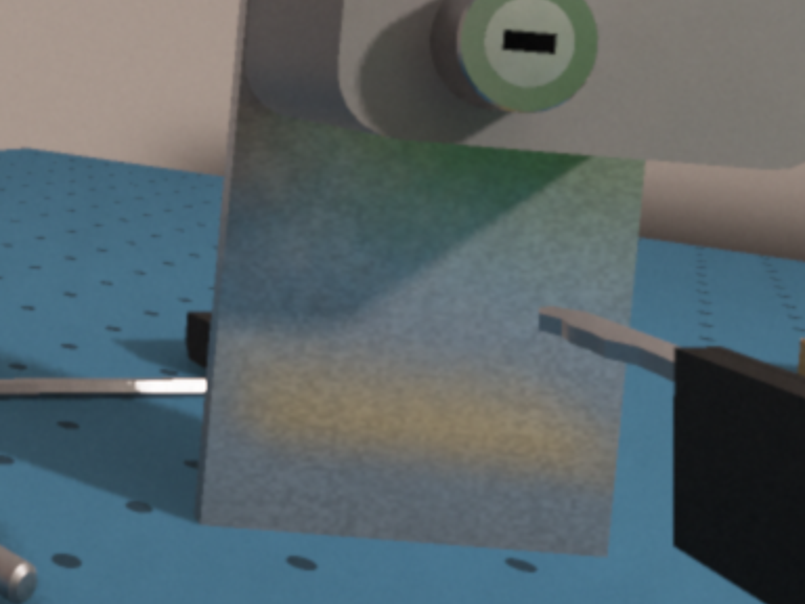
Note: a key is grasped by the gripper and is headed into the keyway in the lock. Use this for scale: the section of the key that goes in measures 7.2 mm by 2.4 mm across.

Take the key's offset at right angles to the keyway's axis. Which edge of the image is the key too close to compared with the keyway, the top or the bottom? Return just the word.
bottom
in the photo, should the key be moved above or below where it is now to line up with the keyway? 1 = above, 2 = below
1
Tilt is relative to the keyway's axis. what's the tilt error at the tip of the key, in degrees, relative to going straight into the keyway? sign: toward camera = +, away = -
+4°
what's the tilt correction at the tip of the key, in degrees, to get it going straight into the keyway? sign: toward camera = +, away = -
-4°
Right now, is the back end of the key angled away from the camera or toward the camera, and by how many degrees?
Away from the camera, 4 degrees
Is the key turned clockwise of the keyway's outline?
No.
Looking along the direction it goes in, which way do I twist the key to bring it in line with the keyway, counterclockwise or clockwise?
Twist it 5° clockwise.
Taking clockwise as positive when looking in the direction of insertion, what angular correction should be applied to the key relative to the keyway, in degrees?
5°
